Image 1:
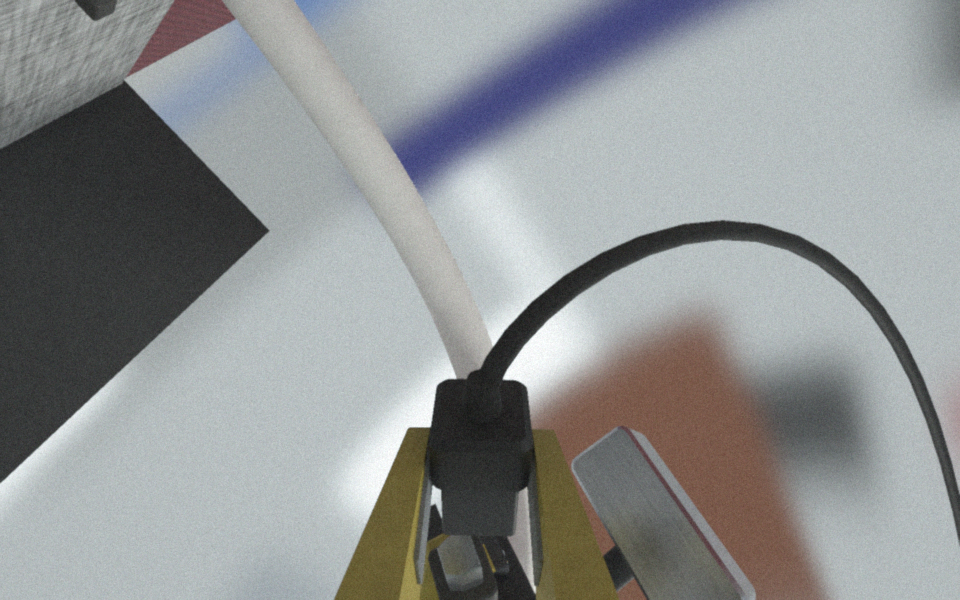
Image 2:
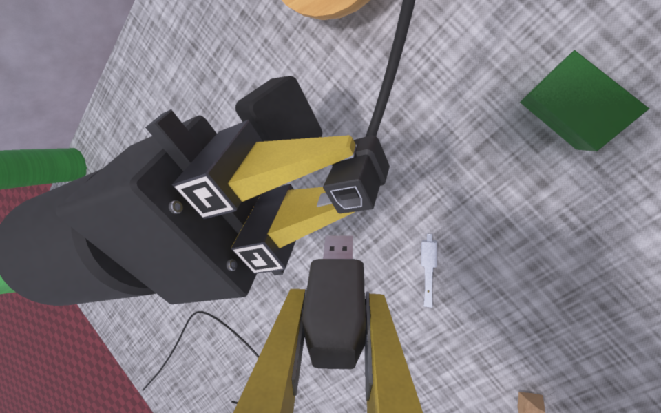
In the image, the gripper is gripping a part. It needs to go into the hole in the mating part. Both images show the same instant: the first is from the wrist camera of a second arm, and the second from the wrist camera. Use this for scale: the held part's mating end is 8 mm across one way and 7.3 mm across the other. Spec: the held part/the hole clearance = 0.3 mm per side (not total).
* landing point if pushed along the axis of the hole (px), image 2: (352, 207)
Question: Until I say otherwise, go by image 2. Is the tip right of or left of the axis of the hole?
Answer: right
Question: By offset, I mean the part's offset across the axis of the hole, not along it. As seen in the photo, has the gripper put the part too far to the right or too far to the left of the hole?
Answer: It has put it too far to the right.
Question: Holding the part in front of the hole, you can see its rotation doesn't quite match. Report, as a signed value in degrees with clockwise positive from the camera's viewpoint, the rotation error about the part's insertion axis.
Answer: +22 degrees
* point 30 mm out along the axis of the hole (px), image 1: (477, 591)
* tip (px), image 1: (457, 554)
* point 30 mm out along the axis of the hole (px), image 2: (319, 274)
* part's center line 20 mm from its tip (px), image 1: (464, 580)
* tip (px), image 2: (339, 244)
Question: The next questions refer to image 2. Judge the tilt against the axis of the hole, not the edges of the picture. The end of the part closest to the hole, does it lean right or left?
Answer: It leans left.
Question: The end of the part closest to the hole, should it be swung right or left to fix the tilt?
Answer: It should be swung right.
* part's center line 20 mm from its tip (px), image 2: (336, 298)
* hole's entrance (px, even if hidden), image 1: (479, 503)
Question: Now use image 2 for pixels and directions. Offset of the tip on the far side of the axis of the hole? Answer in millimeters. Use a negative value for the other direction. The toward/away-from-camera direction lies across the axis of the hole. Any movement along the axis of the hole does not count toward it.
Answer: 3.5
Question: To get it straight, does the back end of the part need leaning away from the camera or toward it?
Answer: Away from the camera
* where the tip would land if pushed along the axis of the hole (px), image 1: (457, 504)
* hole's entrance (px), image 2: (347, 198)
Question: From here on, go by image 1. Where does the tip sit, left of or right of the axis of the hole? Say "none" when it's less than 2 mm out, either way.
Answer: left
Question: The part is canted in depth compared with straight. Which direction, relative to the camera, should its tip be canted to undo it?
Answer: Away from the camera
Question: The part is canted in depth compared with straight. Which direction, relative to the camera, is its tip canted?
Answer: Toward the camera
